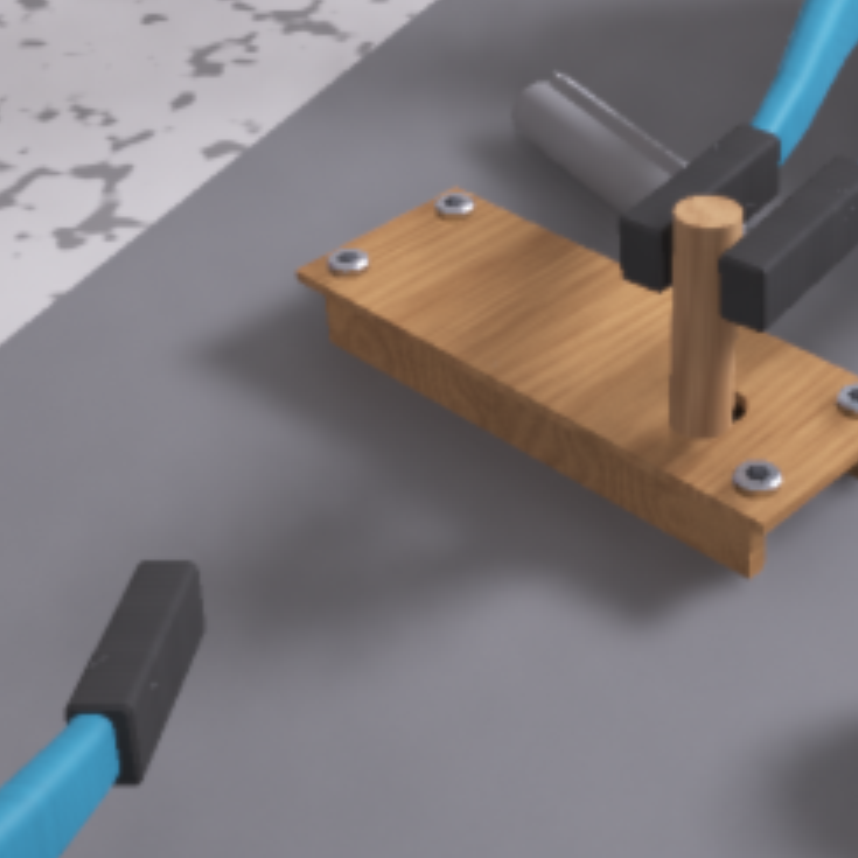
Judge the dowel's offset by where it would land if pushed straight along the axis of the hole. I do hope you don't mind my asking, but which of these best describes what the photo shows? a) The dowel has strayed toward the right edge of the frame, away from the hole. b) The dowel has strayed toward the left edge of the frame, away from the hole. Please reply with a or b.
b
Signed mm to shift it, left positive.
-2 mm
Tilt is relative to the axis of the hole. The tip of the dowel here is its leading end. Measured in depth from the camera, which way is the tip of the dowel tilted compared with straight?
Toward the camera
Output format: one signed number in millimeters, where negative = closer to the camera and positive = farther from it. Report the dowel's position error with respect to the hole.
-8
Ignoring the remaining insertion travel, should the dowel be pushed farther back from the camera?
Yes.
